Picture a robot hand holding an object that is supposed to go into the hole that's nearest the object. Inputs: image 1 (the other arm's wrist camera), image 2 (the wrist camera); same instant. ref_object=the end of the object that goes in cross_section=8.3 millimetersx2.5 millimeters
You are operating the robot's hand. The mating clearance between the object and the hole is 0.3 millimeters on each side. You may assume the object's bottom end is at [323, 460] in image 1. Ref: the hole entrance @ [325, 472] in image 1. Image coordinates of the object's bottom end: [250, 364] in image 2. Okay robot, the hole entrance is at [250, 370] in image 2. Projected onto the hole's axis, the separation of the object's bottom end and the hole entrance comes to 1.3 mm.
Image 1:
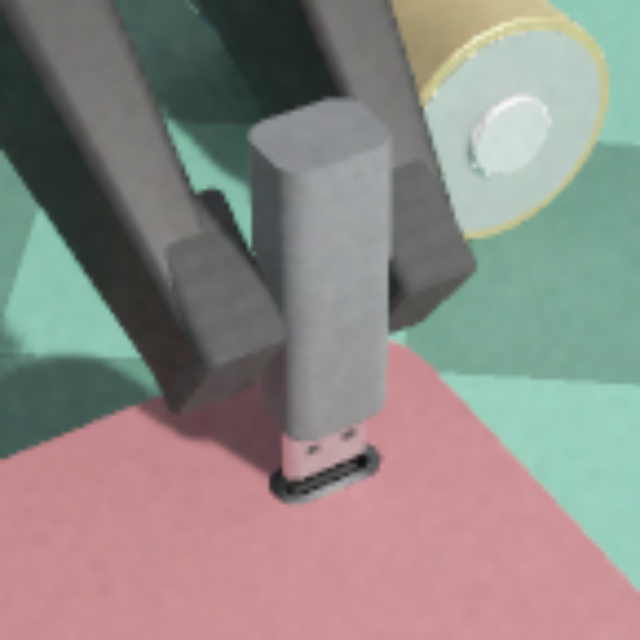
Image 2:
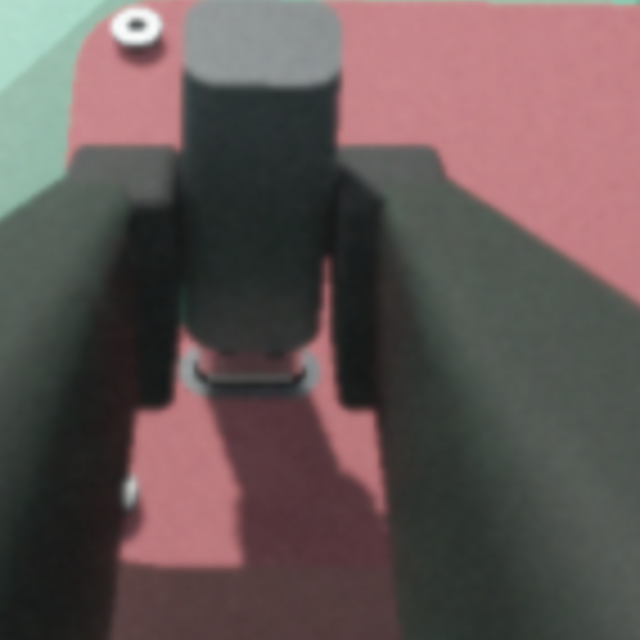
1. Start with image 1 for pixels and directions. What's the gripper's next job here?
It's lined up and straight, so guide it straight in.
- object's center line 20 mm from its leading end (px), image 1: [321, 290]
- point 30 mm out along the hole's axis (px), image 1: [322, 209]
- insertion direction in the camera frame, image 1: [0.01, 0.64, 0.77]
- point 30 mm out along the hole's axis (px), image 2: [260, 112]
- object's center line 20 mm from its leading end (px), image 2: [256, 200]
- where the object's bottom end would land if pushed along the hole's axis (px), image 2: [250, 373]
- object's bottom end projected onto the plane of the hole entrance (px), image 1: [323, 470]
